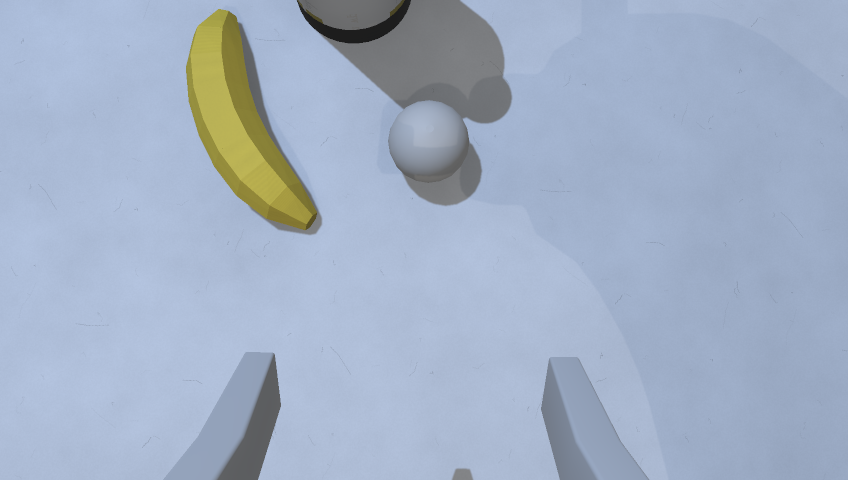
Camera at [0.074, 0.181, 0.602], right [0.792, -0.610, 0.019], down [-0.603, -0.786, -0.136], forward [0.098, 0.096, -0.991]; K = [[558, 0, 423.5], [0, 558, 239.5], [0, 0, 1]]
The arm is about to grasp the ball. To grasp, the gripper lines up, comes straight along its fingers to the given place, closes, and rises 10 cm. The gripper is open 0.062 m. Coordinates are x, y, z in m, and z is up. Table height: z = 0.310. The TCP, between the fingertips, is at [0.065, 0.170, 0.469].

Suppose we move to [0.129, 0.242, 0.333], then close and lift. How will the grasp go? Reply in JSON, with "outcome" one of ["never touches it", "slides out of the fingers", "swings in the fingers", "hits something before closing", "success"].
{"outcome": "success"}

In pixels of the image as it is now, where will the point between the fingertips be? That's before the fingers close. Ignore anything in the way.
[427, 152]

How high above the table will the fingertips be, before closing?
0.023 m
